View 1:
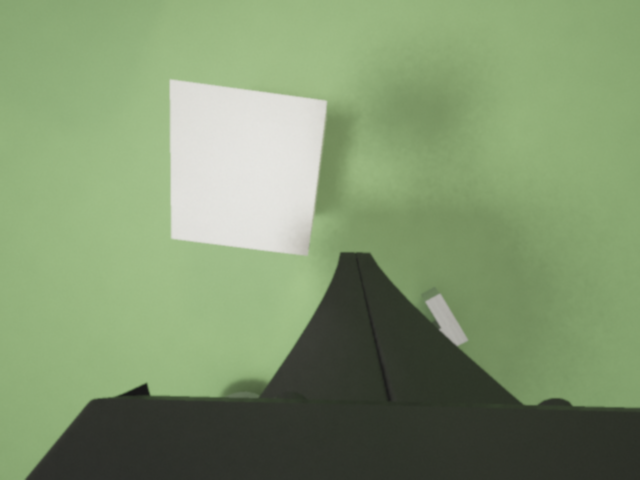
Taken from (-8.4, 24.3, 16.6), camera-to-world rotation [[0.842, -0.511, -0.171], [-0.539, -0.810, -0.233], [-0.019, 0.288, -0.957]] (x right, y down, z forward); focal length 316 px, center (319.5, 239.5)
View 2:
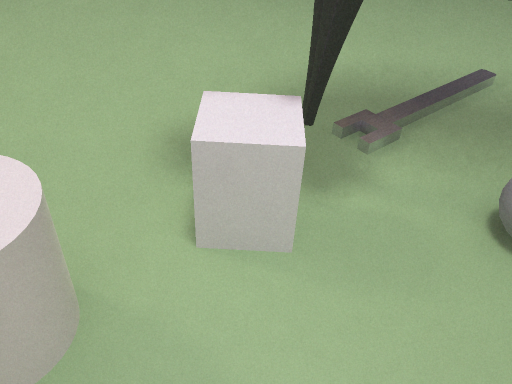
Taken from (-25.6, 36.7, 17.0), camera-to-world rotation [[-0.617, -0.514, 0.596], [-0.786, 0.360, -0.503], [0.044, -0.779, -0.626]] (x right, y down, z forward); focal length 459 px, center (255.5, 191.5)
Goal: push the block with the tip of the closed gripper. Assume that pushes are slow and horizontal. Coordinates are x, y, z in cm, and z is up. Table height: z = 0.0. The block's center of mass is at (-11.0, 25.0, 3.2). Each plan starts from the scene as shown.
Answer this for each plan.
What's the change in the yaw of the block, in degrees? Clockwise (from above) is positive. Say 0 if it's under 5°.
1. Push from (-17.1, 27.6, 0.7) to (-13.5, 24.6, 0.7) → -32
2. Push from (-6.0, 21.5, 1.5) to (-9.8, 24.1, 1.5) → 0
